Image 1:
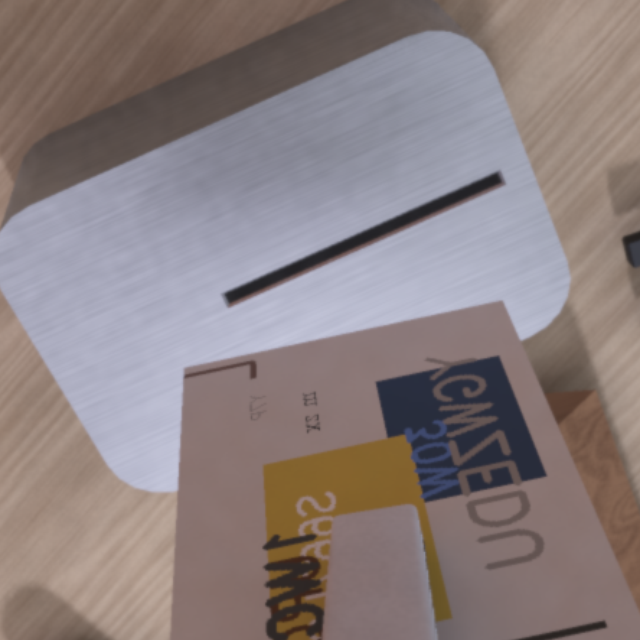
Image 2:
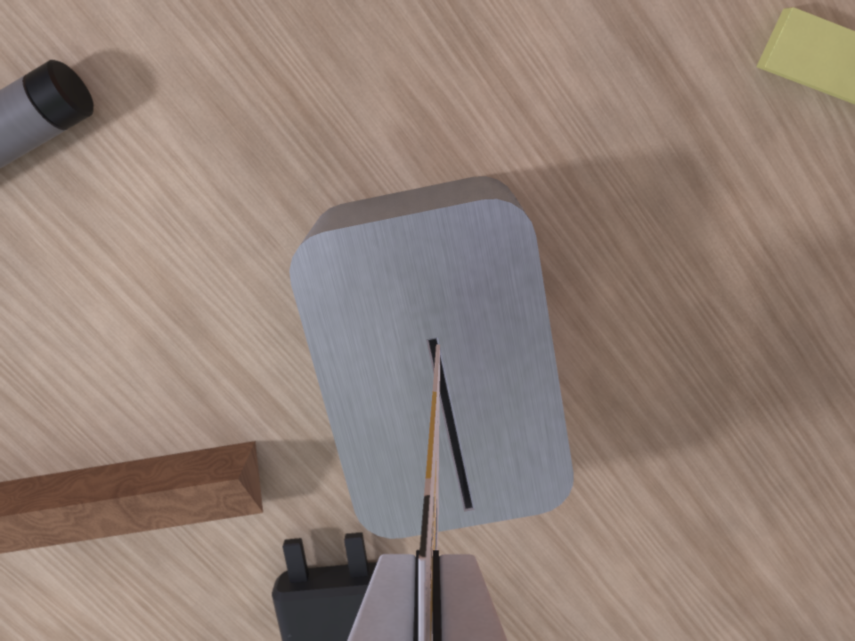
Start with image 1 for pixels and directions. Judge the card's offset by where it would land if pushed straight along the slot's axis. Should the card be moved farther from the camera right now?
No
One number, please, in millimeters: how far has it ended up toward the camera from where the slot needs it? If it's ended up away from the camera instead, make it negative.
-3.6 mm
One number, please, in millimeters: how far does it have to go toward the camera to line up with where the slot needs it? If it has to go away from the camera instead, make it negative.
+3.6 mm
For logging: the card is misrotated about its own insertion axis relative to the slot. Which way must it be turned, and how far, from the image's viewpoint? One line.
counterclockwise 12 degrees
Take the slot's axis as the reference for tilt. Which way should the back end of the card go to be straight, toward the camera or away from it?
Toward the camera, by 2°.
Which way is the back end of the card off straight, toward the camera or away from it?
Away from the camera, by 2°.
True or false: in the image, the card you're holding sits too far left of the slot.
True
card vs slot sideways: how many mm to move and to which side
8.6 mm, right
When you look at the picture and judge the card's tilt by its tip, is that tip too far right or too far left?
The tip is too far right.
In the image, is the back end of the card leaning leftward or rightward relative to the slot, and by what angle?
Leftward, 3°
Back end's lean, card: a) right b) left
b
